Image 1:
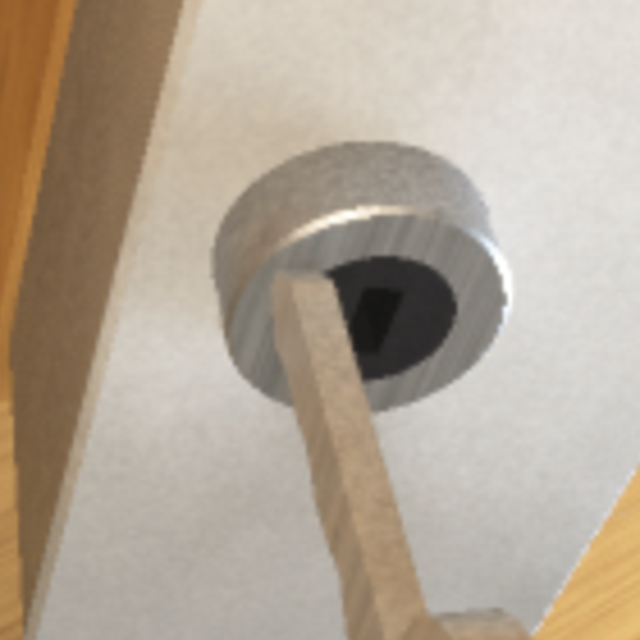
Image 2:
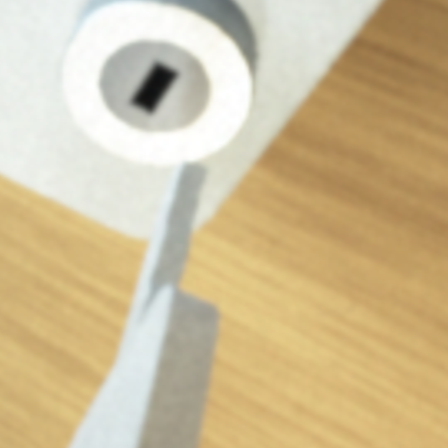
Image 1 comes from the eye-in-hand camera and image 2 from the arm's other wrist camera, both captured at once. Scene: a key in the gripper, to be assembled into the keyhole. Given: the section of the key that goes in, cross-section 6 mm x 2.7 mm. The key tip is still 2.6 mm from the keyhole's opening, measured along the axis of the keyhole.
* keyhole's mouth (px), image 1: (371, 321)
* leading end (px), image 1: (293, 281)
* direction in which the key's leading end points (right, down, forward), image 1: [-0.26, -0.76, 0.59]
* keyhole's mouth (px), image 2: (154, 88)
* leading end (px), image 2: (189, 167)
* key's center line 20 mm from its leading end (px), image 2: (158, 289)
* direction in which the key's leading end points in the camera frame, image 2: [0.25, -0.53, 0.81]
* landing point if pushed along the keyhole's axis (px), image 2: (192, 153)
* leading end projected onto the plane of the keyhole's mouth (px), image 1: (287, 254)
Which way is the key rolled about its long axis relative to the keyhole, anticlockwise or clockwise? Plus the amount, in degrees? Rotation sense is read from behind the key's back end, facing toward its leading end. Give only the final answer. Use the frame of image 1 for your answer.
6° anticlockwise
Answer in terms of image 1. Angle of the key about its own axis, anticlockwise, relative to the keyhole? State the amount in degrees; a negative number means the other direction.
6
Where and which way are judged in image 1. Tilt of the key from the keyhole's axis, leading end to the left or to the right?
left
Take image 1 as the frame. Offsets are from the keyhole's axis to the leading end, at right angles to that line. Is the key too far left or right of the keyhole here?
left
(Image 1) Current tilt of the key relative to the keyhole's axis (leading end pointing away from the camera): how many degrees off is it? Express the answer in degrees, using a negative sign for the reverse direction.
-4
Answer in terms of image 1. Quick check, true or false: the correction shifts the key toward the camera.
False
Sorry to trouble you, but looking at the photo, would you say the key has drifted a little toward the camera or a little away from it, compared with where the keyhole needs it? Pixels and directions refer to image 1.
toward
